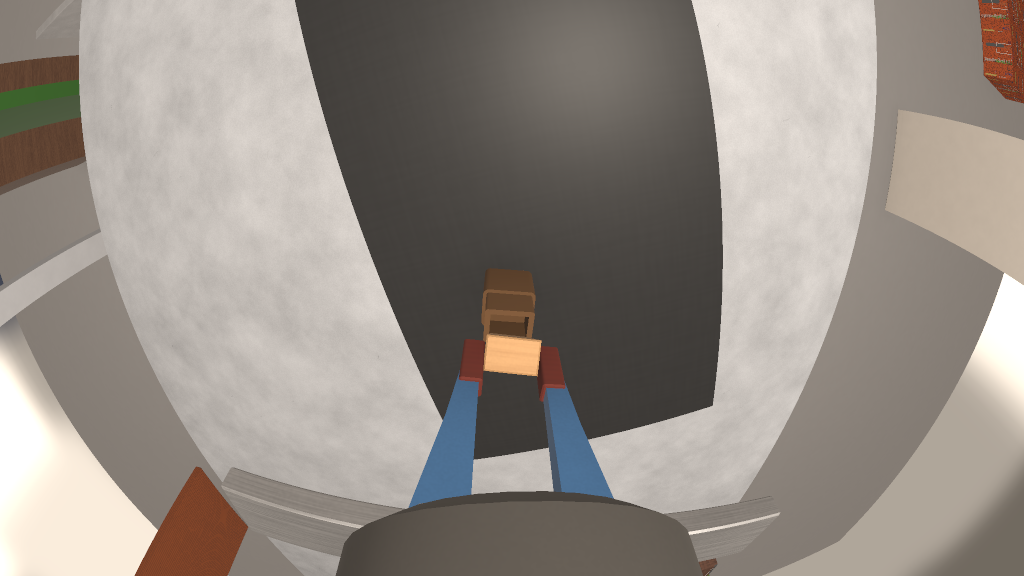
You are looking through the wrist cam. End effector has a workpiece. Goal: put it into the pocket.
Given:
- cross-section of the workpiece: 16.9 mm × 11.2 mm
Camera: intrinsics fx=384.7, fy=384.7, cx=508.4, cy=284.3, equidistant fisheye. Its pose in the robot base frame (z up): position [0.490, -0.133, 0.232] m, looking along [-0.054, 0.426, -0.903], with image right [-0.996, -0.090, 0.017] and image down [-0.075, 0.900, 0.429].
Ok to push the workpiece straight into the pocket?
Not yet. Swing the workpiece's rear end 32 deg further from the camera, pivoting on its leading end. Move the workpiece 7 mm further from the camera. Then guide it straight in.
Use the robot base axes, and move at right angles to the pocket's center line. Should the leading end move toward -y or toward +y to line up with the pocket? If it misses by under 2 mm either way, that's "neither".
+y
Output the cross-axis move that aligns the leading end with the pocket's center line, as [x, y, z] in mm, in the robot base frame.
[-1.9, 6.6, 0.0]
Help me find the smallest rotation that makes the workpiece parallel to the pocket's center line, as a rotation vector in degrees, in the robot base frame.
[-32, -2, 0]
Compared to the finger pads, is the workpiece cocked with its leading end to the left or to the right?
right
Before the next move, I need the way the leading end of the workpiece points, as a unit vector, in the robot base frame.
[-0.03, 0.53, -0.85]
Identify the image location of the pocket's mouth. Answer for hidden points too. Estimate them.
x=508, y=327
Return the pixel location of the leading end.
x=506, y=346
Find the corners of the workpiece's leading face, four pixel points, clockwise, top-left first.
x=491, y=334, x=524, y=337, x=522, y=358, x=489, y=355
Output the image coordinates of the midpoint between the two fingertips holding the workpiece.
x=510, y=351
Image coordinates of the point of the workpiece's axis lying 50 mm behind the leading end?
x=510, y=352
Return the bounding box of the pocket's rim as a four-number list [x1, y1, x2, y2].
[488, 314, 529, 340]
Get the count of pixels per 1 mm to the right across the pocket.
1.8
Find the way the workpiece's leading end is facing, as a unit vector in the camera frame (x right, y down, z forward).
[-0.03, 0.12, 0.99]
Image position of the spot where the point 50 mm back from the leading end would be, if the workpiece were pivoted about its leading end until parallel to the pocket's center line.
x=508, y=421
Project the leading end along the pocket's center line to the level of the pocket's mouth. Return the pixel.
x=506, y=317
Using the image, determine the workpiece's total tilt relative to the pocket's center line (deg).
32 deg
